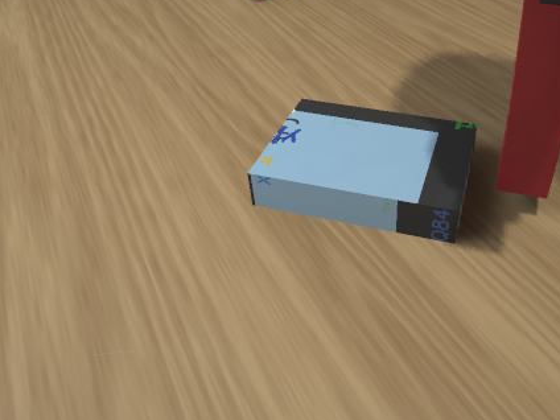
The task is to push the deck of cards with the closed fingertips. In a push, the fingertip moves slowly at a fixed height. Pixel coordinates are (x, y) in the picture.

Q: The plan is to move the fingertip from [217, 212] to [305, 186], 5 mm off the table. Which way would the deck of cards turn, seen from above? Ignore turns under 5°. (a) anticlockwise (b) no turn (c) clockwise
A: c
